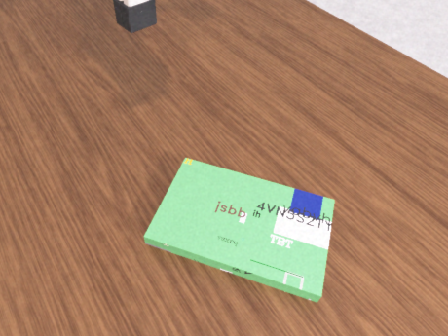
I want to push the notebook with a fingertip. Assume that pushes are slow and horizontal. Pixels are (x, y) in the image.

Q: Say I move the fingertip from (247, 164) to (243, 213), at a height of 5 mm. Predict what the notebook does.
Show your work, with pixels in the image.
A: In the image, it goes mostly down.
The center of mass is at (243, 221).
The push's line passes through the center of mass.
Pushing down, through the center of mass, slides it with almost no turn.
Answer: It slides along with almost no turn.
